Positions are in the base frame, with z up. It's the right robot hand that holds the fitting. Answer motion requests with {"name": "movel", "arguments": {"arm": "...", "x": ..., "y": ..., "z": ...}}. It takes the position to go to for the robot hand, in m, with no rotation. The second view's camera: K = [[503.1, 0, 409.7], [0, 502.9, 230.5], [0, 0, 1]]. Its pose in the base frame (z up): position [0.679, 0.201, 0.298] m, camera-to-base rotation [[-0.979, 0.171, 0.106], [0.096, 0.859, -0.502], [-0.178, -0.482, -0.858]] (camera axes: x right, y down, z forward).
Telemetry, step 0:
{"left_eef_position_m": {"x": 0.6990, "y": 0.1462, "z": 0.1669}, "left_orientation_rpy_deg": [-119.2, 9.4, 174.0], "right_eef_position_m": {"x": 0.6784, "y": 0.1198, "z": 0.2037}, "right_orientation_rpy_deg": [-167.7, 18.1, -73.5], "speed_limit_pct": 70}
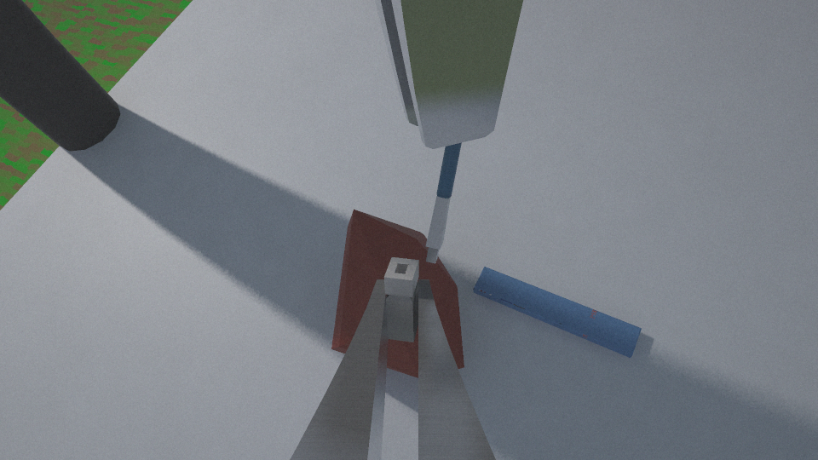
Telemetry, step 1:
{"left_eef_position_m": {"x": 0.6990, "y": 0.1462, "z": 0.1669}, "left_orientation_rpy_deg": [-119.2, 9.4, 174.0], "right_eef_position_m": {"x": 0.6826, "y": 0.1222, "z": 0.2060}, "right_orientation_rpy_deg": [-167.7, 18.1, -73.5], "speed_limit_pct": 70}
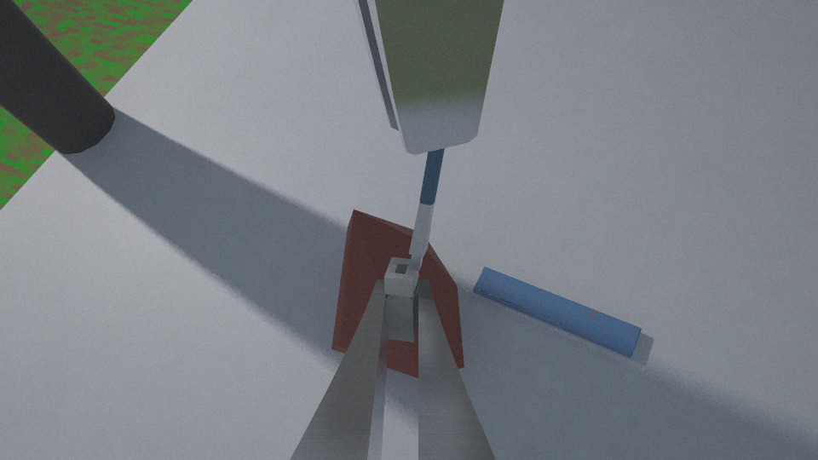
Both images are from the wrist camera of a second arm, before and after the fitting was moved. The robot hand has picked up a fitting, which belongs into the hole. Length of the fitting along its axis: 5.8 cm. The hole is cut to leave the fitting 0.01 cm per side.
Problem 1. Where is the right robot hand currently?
{"x": 0.6826, "y": 0.1222, "z": 0.2060}

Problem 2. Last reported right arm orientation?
[-167.7, 18.1, -73.5]

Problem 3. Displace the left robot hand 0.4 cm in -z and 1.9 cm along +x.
{"name": "movel", "arguments": {"arm": "left", "x": 0.7180, "y": 0.1462, "z": 0.1629}}
